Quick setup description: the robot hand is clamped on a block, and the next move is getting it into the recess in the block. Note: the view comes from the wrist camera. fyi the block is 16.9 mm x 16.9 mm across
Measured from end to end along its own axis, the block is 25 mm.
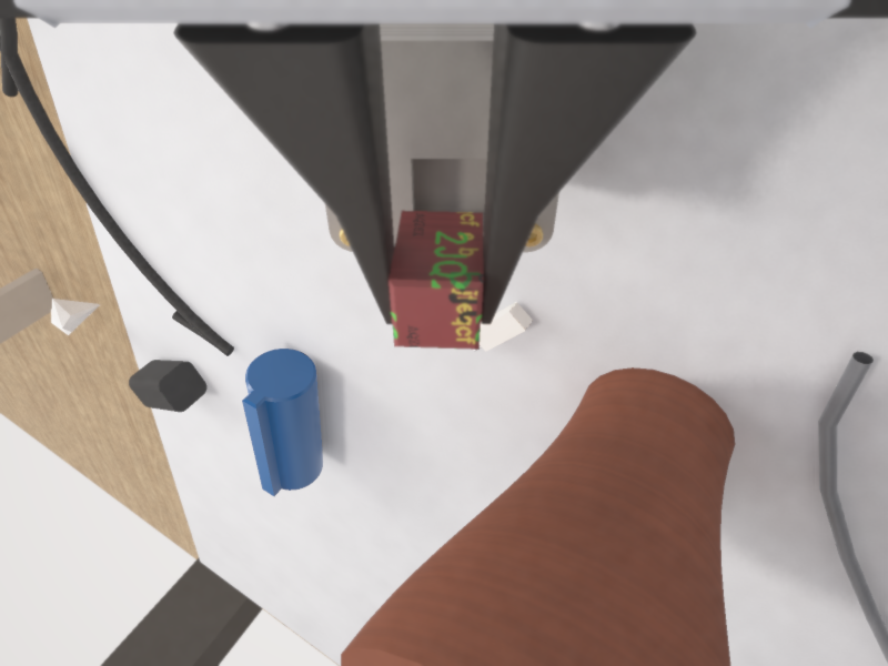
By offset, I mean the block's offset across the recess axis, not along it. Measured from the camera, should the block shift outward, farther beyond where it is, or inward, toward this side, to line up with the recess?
Inward
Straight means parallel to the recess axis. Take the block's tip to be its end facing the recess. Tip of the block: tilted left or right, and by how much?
Right by 3°
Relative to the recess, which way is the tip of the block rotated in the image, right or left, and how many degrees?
Right, 3 degrees
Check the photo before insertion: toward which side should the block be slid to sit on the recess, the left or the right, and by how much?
The right, 2.5 mm
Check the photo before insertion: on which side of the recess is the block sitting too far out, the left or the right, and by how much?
The left, 2.5 mm
